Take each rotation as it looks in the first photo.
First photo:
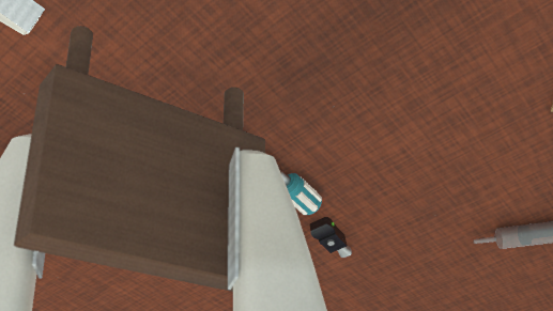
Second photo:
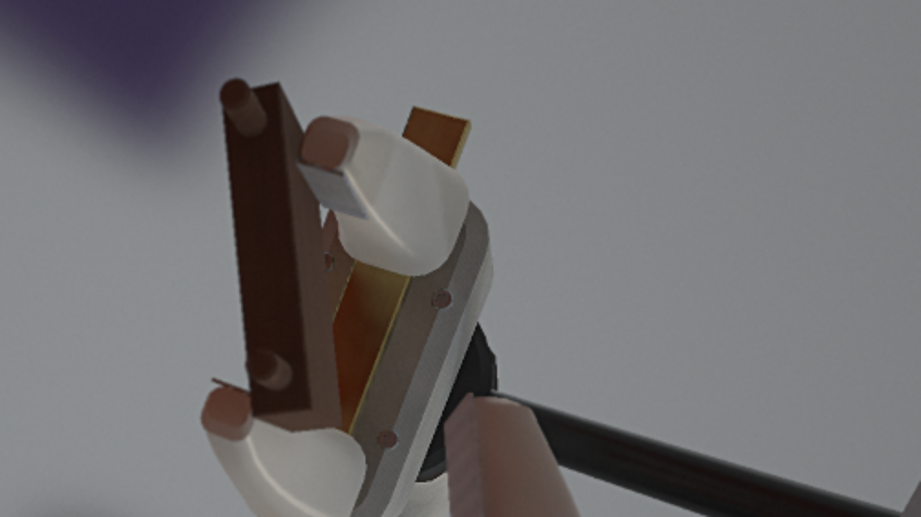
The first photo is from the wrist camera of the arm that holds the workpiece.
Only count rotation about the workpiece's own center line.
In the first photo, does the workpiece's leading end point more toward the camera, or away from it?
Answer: away
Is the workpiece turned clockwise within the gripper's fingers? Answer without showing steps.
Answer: yes
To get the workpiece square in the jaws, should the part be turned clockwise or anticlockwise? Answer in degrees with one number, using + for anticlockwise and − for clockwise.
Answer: 27
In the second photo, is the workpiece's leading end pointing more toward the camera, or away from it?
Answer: toward
